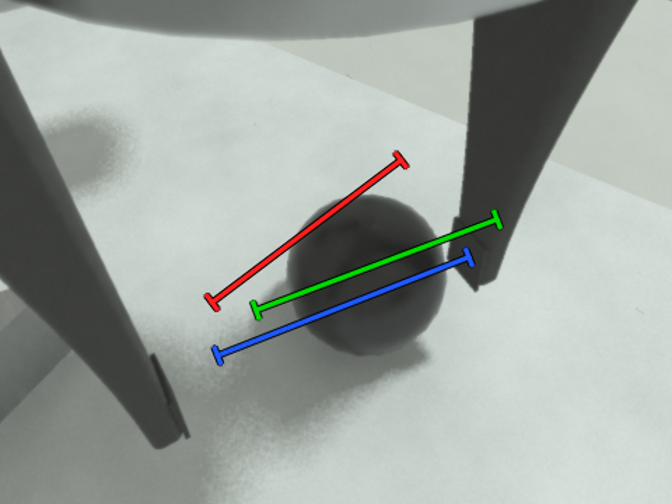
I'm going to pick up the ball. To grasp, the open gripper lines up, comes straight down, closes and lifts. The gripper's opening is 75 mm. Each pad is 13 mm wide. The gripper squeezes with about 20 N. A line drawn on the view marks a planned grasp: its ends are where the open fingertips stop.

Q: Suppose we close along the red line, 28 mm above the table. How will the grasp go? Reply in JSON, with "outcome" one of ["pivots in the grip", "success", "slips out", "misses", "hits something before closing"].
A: {"outcome": "slips out"}
